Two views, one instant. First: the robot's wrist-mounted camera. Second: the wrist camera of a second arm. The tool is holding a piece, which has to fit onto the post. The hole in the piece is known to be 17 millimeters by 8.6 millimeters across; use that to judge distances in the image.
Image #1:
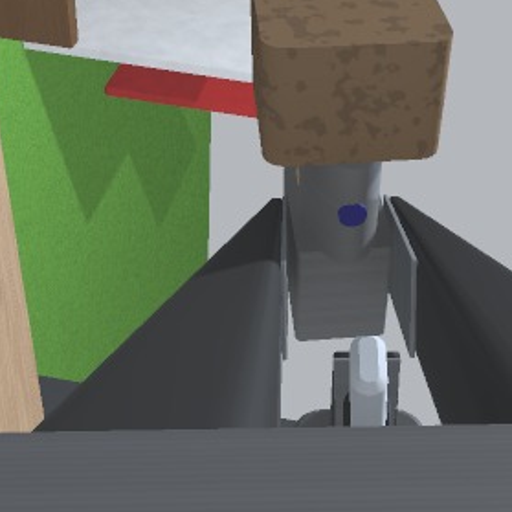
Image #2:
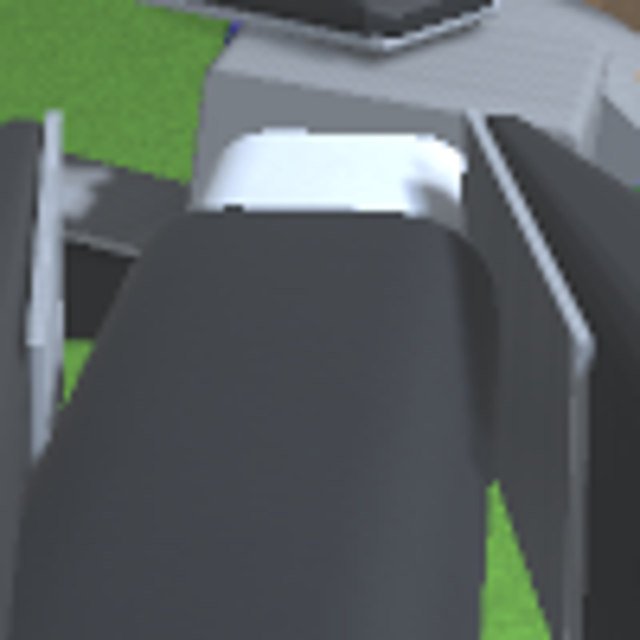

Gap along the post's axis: 22.1 mm
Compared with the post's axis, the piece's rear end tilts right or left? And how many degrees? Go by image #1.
Right, 3 degrees
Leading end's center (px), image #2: (373, 219)
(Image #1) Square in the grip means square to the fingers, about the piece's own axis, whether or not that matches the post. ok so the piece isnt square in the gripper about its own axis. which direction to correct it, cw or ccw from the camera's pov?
cw
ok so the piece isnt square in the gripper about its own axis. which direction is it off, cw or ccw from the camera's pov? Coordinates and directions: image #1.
ccw
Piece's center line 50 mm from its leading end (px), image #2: (466, 32)
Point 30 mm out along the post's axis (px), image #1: (370, 268)
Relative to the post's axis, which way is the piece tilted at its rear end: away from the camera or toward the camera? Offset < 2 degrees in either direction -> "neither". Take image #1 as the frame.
Away
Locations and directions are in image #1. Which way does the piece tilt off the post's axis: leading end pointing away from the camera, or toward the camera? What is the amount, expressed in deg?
Toward, 5 degrees
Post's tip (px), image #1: (368, 358)
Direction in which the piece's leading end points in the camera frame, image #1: [-0.02, 0.79, 0.61]
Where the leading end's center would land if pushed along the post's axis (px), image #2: (352, 315)
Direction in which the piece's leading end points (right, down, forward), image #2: [-0.23, 0.28, -0.93]
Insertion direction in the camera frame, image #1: [0.03, 0.73, 0.69]
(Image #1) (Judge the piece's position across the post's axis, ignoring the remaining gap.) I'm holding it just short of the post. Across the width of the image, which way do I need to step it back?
To the right.
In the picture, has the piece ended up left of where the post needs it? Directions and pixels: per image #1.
Yes
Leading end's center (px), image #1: (331, 292)
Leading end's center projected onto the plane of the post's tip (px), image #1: (333, 356)
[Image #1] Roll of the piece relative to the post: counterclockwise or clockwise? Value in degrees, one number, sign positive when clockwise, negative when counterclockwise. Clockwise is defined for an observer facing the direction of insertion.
-8
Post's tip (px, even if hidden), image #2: (343, 190)
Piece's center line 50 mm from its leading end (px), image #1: (341, 81)
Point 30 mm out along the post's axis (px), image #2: (373, 80)
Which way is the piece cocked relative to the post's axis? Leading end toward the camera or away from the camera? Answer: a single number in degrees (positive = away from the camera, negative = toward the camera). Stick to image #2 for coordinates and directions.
4
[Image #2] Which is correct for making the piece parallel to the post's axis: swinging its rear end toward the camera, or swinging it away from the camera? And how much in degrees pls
Away, 4 degrees
